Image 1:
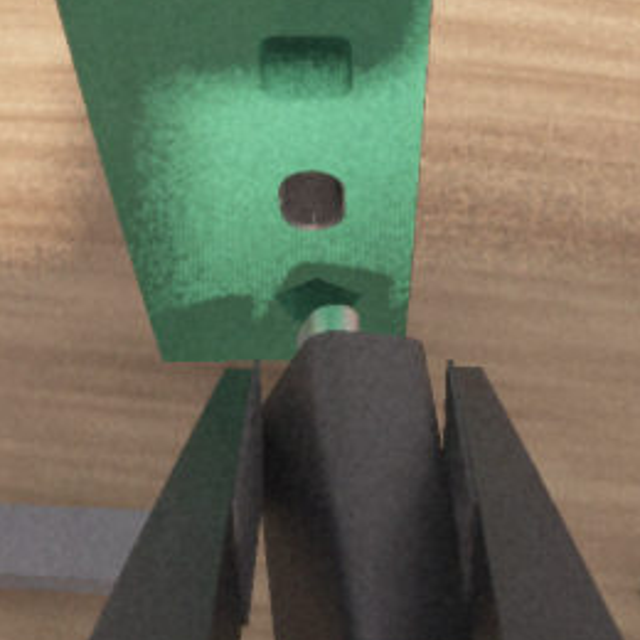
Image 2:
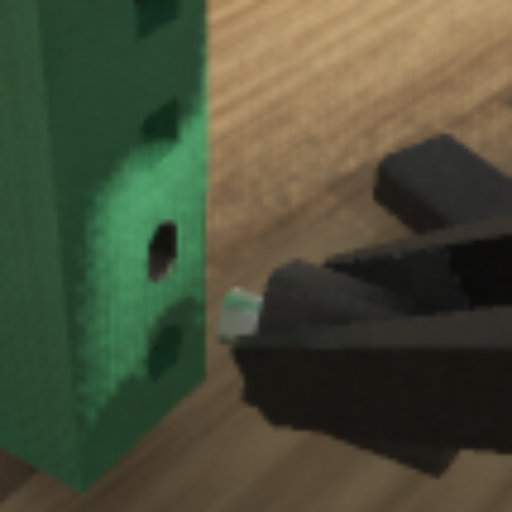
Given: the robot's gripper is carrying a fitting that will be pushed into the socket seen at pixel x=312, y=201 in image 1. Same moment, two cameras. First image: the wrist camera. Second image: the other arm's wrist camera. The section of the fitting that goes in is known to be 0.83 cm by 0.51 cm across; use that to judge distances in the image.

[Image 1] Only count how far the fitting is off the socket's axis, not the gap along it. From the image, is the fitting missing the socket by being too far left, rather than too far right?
No
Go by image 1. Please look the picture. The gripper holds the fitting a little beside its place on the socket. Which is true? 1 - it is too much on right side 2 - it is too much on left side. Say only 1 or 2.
1
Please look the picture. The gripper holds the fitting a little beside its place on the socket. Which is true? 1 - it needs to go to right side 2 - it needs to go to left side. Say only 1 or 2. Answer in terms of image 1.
2
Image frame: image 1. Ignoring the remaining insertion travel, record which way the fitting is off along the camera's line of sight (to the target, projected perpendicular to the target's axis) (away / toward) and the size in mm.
Away, 7.2 mm
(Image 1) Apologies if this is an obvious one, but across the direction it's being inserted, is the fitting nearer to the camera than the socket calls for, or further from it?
further
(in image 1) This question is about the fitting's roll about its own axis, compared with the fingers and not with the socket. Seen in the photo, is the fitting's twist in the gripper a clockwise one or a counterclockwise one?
It's a clockwise twist.
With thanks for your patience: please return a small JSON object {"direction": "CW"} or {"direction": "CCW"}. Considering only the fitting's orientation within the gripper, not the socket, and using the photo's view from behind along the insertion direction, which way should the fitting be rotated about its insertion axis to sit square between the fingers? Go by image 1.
{"direction": "CCW"}
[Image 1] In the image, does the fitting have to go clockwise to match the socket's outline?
No.
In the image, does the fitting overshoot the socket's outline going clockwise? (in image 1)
Yes.
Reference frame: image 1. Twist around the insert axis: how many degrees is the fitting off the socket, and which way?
23°, clockwise
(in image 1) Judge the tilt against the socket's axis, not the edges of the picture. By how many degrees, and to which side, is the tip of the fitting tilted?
7° to the left
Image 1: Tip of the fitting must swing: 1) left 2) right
2
